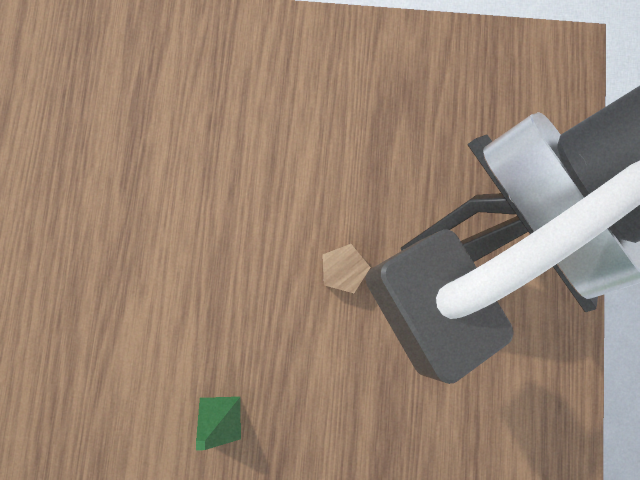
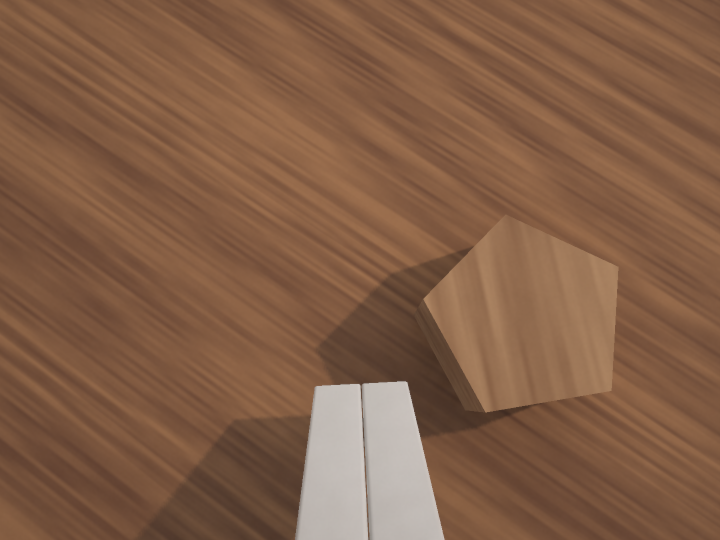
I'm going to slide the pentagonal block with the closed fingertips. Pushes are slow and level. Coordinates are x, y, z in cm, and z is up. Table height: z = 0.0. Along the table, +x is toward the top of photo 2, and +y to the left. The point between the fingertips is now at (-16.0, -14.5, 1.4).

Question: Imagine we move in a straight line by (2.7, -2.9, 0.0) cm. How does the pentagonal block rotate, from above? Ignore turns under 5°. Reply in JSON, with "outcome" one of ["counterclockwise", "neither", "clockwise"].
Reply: {"outcome": "clockwise"}
